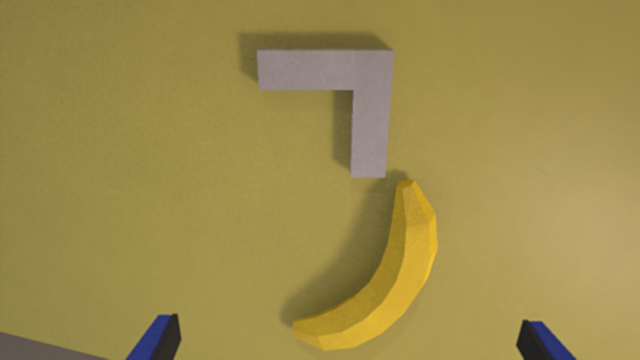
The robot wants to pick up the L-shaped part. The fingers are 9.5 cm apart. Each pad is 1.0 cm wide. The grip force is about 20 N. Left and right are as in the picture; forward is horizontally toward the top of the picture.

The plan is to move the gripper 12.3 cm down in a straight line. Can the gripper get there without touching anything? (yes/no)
yes
